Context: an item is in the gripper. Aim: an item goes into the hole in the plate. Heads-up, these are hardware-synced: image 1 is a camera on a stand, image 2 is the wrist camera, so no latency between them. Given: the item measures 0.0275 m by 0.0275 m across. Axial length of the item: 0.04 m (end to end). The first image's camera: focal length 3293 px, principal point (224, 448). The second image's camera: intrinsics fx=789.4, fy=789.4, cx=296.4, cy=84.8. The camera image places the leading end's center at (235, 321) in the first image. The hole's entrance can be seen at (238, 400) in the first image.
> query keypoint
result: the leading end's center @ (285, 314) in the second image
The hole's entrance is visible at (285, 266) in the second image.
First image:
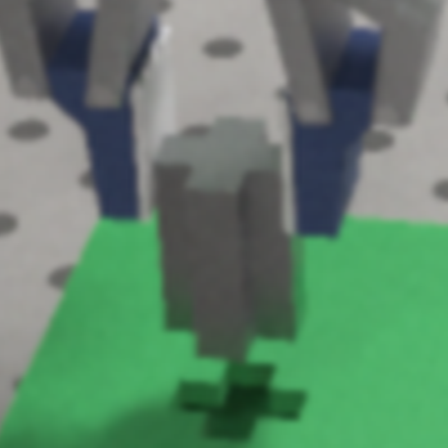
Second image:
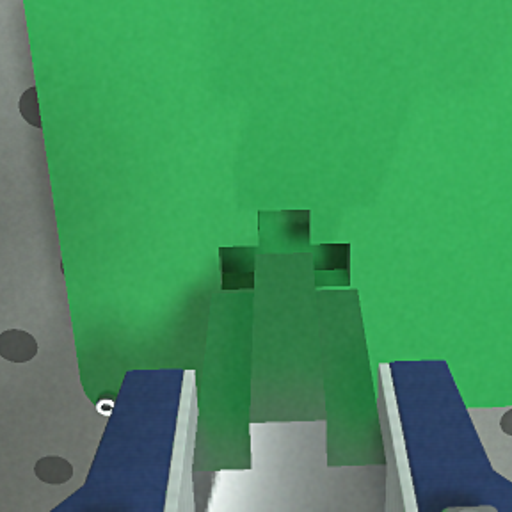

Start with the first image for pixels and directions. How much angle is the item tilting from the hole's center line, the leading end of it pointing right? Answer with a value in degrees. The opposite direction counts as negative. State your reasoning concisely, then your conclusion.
Leading end at (235, 321)
30 mm back along its center line: (228, 198)
If it were straight, that would be at (228, 198)
The difference has a component of 0.0 px right
At about 5.01 px/mm, that's 0.0 / 5.01 = 0.0 mm
Its tail end leans asin(0.0 / 30) = 0° that way
=> 0
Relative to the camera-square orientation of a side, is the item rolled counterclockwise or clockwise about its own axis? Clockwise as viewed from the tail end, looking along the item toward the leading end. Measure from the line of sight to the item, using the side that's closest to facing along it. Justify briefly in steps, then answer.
Across its leading end, its midline runs from (170, 316) to (301, 327)
Square to the camera, that would run from (168, 325) to (302, 318)
So it's rolled about 14° clockwise
=> clockwise
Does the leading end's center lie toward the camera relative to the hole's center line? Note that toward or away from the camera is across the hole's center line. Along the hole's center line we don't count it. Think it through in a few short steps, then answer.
The first image: leading end at (235, 321), hole at (238, 400)
The second image: leading end at (285, 314), hole at (285, 266)
Let g be the gap along the axis, d the offset away from the first image's camera, and s the offset to the right in the first image
s ≈ 0.3 mm
In the first image it looks 16.1 mm out along the axis: 0.81 g + 0.59 d = 16.1
In the second image it looks 8.9 mm out along the axis: 0.57 g - 0.79 d - 0.2 s = 8.9
Solving: g = 18.4 mm, d = 2.0 mm
=> no
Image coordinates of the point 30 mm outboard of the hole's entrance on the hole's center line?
(231, 280)
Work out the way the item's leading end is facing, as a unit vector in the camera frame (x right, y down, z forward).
[0.05, 0.80, 0.60]
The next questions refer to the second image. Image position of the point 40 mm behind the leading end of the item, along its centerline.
(290, 492)
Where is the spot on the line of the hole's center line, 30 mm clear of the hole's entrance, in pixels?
(287, 365)
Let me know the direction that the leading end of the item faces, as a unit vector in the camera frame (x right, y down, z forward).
[-0.03, -0.37, 0.93]
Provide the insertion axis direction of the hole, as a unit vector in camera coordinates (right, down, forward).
[-0.03, -0.37, 0.93]
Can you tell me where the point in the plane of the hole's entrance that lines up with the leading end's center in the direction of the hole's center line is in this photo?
(283, 258)
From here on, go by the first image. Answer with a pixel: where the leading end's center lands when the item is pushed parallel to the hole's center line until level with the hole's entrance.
(239, 394)
